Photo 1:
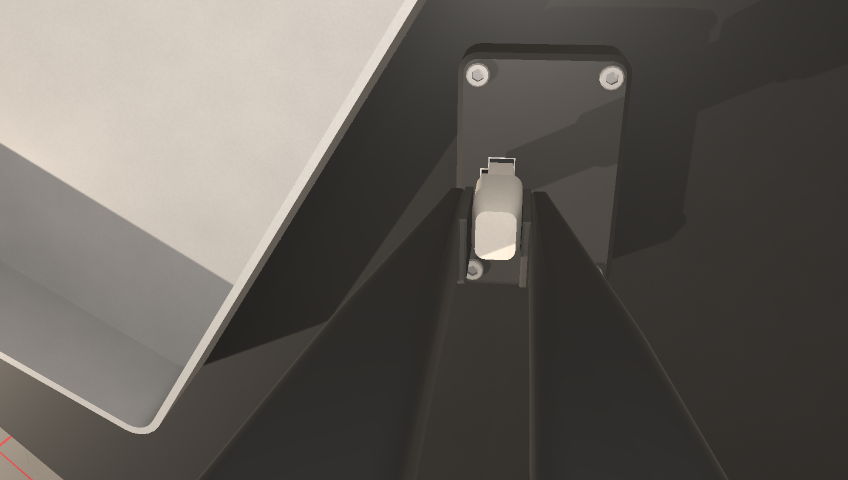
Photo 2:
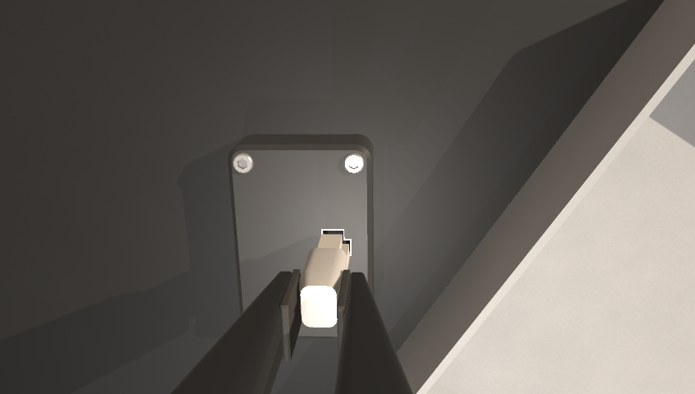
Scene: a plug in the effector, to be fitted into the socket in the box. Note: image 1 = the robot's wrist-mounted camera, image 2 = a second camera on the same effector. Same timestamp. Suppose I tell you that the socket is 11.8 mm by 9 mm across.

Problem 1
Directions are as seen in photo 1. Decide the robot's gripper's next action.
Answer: It's lined up and straight, so push it straight in.
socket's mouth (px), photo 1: (501,178)
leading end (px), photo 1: (500,182)
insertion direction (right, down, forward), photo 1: [0.13, -0.40, 0.91]
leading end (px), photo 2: (332,250)
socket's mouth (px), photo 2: (333,247)
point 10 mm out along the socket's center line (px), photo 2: (330,259)
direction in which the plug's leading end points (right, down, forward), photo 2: [0.07, -0.31, 0.95]
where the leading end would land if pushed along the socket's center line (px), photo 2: (333,247)
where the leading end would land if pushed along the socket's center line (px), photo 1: (500,178)
